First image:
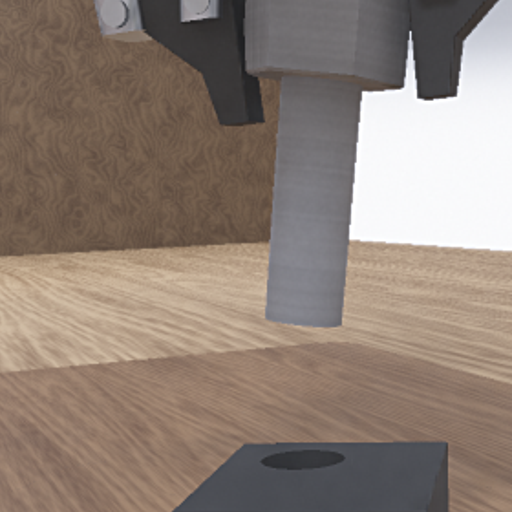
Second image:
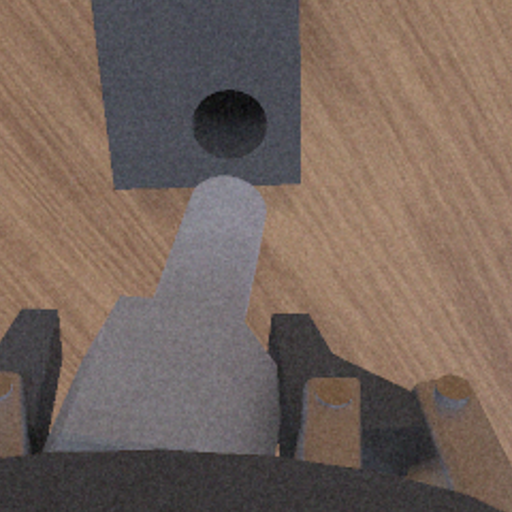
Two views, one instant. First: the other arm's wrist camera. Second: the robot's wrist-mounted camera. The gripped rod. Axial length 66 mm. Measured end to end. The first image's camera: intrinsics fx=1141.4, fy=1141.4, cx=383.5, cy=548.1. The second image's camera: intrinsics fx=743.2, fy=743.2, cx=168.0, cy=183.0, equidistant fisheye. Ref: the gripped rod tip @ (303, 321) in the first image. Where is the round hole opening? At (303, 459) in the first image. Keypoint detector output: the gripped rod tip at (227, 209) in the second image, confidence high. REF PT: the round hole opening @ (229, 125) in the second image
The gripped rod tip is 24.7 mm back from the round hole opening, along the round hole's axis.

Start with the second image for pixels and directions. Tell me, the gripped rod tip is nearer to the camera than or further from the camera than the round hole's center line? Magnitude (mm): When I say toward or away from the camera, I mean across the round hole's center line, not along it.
Further, 5.8 mm
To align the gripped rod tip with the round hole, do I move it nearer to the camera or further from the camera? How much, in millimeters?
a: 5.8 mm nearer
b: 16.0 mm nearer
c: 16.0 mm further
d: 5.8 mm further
a
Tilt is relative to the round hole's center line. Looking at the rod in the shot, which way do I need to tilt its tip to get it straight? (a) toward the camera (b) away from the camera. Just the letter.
b
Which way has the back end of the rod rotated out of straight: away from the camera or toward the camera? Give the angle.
Away from the camera, 2°
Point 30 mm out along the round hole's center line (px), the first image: (293, 294)
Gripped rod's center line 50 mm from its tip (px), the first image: (326, 26)
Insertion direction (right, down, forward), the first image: [0.03, 0.95, 0.30]
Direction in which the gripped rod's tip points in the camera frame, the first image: [-0.10, 0.95, 0.30]
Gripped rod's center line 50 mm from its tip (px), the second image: (168, 414)
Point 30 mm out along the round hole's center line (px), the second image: (227, 196)
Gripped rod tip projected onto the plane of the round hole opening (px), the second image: (229, 150)
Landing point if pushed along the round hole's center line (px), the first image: (310, 452)
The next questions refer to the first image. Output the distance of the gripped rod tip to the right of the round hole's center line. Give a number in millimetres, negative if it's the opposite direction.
1.5
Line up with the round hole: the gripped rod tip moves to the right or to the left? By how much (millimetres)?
Left, 1.5 mm
